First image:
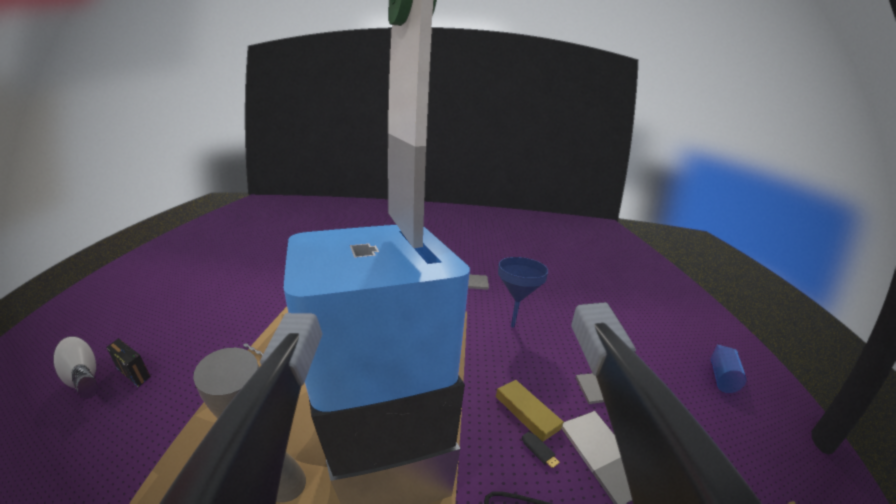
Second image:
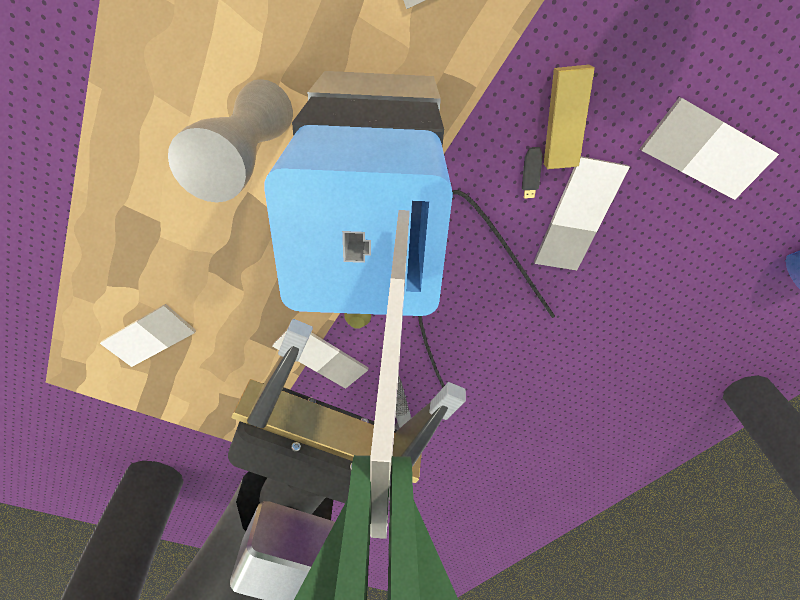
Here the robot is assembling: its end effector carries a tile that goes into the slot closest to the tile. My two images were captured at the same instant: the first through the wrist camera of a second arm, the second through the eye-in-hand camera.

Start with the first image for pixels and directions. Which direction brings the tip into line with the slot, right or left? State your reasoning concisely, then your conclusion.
Tip at [403, 228], slot at [417, 244]
Gap along the axis ≈ 7.2 mm
Pushed straight in, it lands at [403, 244]
Its miss has a component of 14.4 px left
Scale that way ≈ 2.35 px/mm
Offset = 14.4 / 2.35 = 6.1 mm
Answer: right
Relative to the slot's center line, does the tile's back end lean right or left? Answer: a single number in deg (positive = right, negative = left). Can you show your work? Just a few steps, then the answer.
Tip at [403, 228]
50 mm back along its center line: [405, 106]
If it were straight, that would be at [408, 106]
The difference has a component of 2.5 px left
At about 2.64 px/mm, that's 2.5 / 2.64 = 0.9 mm
Its back end leans asin(0.9 / 50) = 1° that way, so its tip points right
Answer: -1
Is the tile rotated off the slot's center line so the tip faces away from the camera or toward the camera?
away
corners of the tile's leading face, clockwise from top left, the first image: [388, 213], [396, 212], [422, 247], [413, 248]
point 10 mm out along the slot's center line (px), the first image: [418, 222]
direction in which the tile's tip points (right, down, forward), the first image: [-0.05, 0.89, 0.46]
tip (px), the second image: [401, 254]
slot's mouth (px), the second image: [416, 249]
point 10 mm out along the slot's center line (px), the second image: [417, 263]
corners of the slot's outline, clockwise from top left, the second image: [412, 200], [429, 201], [421, 292], [406, 291]
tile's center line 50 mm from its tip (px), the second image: [392, 358]
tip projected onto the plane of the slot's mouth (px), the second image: [401, 245]
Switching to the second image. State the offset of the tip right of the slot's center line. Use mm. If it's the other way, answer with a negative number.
-5.8
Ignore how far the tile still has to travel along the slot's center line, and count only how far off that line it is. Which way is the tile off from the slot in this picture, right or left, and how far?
Left, 5.8 mm
